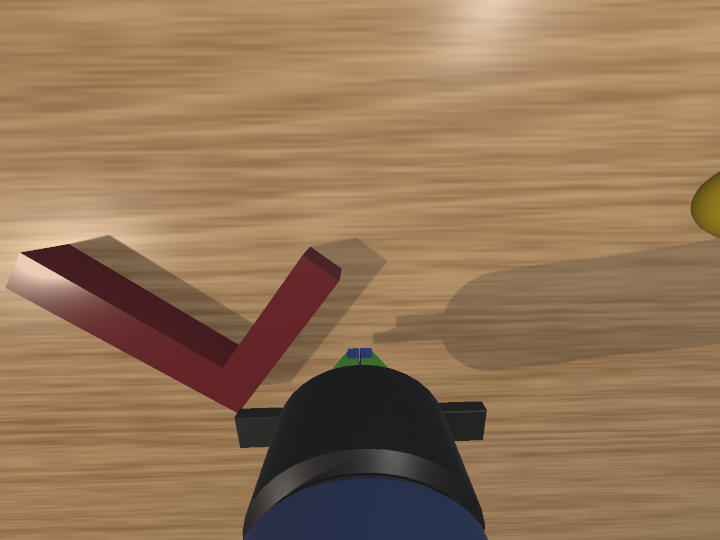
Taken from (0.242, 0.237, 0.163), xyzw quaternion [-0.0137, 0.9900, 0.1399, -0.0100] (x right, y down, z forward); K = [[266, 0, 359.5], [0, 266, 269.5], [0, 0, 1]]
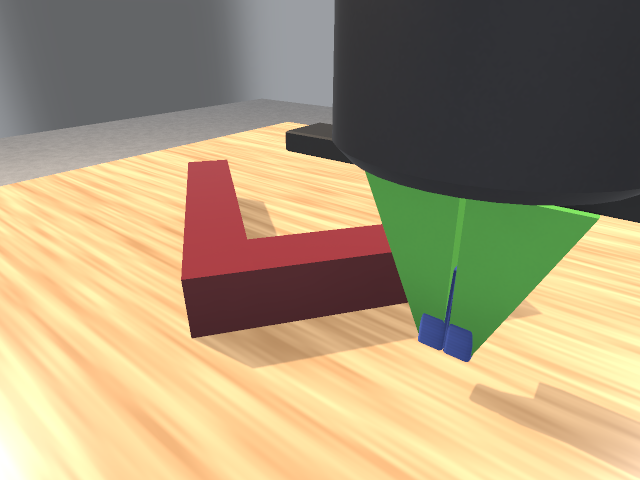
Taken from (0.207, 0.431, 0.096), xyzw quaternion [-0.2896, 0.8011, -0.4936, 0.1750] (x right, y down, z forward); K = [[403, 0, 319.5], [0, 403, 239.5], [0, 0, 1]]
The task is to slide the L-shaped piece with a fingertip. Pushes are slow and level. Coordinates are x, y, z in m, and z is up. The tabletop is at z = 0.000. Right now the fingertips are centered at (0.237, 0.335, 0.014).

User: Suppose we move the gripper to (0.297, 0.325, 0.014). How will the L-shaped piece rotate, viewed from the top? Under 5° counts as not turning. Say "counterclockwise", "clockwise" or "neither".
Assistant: neither

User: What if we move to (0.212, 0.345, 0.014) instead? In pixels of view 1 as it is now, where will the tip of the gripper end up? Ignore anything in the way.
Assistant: (397, 367)
